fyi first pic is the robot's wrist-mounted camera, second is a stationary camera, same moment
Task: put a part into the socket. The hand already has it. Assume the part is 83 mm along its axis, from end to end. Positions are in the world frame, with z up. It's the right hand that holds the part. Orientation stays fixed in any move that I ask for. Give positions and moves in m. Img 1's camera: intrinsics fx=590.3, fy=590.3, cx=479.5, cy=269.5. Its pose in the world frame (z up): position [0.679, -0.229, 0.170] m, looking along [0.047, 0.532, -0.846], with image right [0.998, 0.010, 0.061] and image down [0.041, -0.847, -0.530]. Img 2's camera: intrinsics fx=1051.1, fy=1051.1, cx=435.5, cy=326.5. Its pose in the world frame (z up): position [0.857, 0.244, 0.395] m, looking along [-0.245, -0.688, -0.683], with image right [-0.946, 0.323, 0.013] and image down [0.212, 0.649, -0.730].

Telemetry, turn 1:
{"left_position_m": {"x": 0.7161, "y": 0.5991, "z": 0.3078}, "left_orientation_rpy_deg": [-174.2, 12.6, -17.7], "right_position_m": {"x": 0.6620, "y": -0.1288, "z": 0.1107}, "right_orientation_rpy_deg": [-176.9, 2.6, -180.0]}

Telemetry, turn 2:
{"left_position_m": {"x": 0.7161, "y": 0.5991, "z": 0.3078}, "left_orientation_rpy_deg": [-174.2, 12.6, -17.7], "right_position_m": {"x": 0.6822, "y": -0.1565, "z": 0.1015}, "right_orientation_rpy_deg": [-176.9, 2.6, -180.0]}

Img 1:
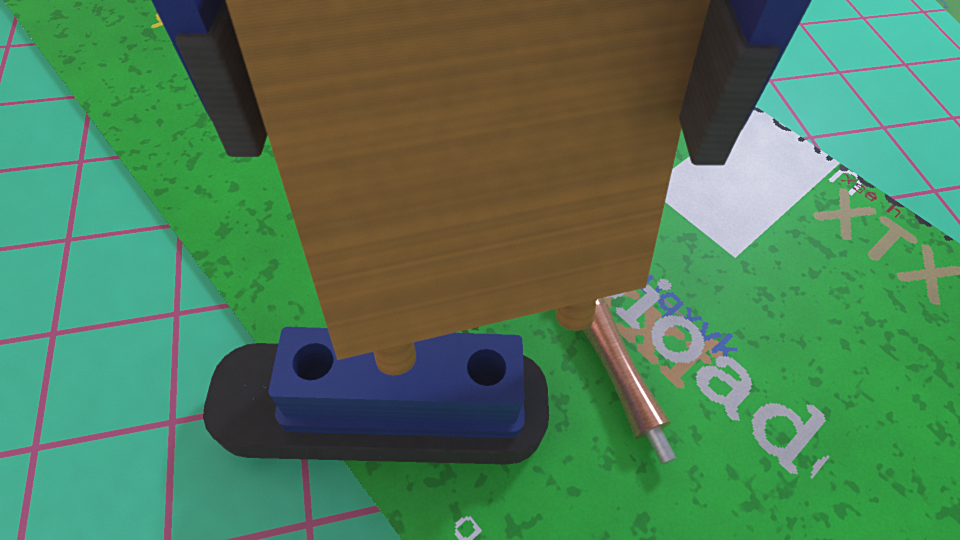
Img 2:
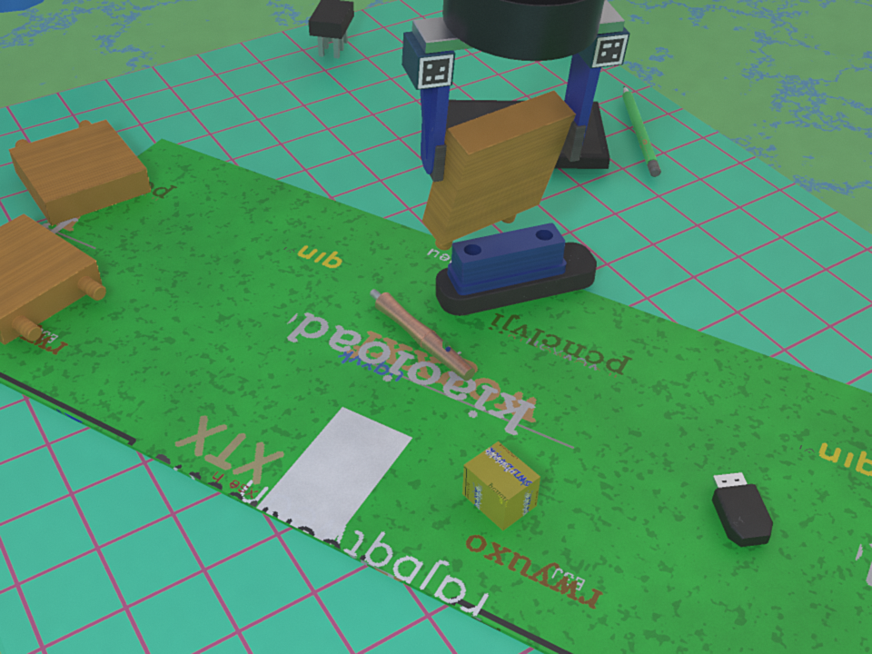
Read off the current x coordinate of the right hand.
0.6822 m
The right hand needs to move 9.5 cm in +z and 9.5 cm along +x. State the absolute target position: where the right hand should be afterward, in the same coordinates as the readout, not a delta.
{"x": 0.7772, "y": -0.1565, "z": 0.1965}
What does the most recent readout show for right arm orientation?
[-176.9, 2.6, -180.0]
